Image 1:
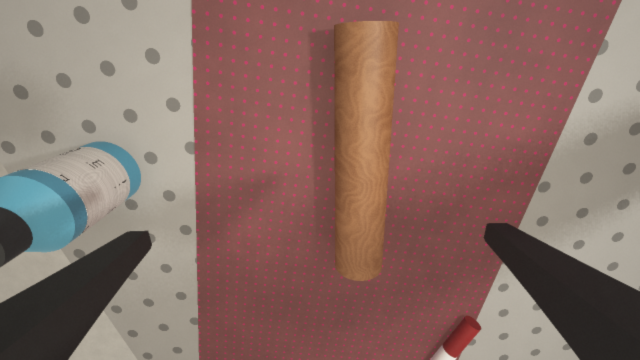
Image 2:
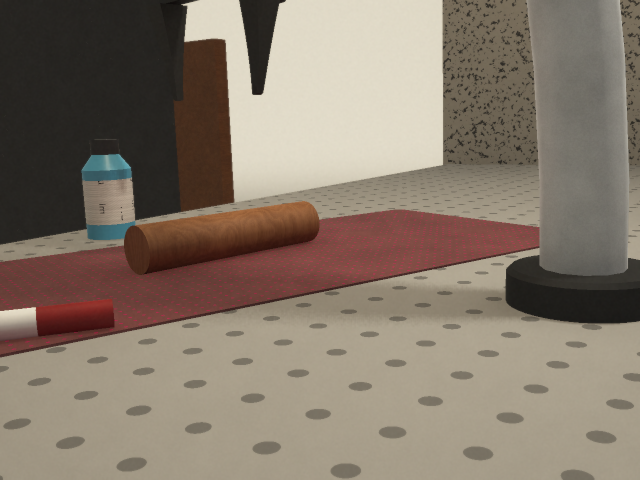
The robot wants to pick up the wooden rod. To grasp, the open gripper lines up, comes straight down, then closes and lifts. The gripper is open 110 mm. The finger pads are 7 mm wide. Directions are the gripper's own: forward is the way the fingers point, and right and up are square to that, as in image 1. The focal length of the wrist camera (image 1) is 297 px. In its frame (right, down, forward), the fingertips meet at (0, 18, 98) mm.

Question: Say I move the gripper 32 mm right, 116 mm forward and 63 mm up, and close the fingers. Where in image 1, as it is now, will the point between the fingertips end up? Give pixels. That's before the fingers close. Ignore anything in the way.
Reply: (367, 40)

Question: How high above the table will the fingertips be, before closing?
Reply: 17 mm

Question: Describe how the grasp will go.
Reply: It's held firmly, and lifts cleanly.
